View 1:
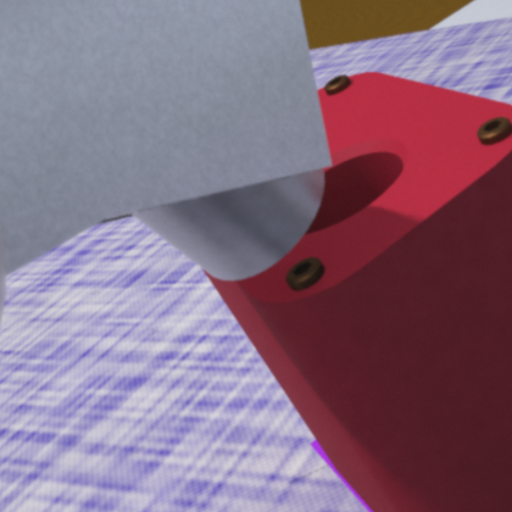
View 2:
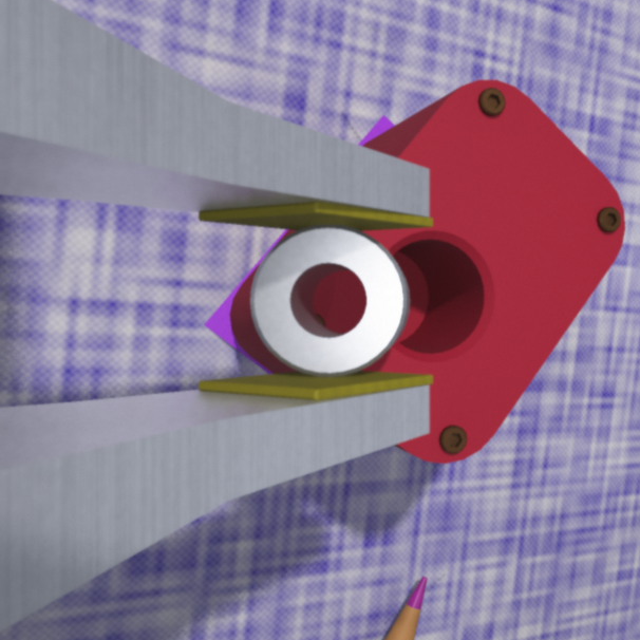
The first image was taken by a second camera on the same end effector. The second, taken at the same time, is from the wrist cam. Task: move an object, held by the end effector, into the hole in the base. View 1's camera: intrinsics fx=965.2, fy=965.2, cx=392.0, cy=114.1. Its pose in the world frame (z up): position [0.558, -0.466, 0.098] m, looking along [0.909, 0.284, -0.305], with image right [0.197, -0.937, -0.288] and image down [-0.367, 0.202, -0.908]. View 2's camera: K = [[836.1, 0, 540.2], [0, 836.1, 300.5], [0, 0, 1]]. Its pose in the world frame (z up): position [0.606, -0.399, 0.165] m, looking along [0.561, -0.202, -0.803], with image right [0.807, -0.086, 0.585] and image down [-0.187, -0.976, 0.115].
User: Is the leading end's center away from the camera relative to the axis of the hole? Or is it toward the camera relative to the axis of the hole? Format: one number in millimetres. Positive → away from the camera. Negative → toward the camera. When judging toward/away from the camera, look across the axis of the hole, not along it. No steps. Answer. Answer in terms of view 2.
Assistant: -15.6
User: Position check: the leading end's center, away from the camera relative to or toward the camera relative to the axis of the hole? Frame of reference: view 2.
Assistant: toward
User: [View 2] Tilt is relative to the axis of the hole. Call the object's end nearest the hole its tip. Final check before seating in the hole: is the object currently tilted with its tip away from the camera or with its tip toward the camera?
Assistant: It is tilted with its tip 20° away from the camera.
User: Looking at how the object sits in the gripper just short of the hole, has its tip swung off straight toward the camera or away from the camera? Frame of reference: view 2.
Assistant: Its tip has swung 20° away from the camera.
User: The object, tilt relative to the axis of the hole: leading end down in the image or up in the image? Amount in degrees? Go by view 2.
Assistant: down, 1°
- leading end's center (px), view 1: (259, 210)
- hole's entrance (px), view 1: (336, 185)
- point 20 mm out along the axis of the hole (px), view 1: (258, 50)
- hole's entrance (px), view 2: (434, 296)
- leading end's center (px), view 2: (345, 301)
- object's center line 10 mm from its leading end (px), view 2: (337, 301)
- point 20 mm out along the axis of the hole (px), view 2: (489, 295)
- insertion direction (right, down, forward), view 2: [-0.47, 0.00, 0.88]
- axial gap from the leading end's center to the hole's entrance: 7.7 mm
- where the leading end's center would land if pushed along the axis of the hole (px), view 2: (331, 301)
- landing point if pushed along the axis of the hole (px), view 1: (292, 264)
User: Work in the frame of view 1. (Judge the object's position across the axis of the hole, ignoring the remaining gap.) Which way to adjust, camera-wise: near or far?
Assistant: Far.
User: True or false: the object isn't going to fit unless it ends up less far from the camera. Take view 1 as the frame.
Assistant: False
